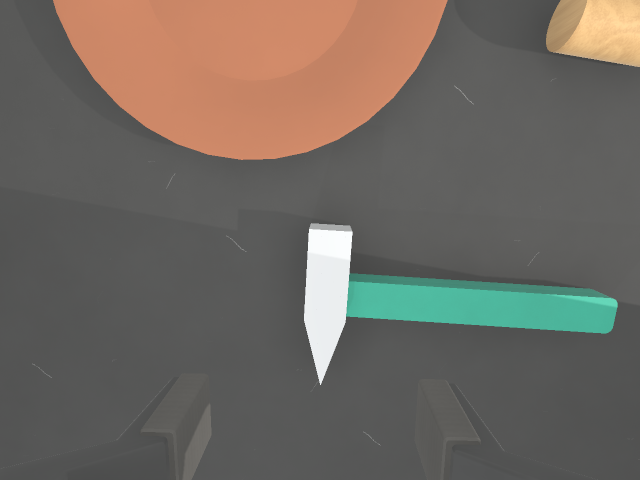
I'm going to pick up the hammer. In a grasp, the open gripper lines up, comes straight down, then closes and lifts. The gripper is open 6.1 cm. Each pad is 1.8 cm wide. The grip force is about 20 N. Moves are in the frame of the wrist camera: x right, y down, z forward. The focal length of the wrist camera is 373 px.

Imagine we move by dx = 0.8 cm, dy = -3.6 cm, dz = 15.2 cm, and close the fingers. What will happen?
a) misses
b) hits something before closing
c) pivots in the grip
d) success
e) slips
d

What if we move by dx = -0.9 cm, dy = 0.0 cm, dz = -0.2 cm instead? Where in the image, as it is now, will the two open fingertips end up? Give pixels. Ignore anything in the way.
(178, 408) and (387, 414)

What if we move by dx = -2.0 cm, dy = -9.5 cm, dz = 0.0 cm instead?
(143, 88) and (347, 90)

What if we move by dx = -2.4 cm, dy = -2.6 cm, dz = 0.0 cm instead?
(130, 317) and (334, 321)

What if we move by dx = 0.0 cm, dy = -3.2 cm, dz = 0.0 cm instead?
(210, 296) and (416, 300)
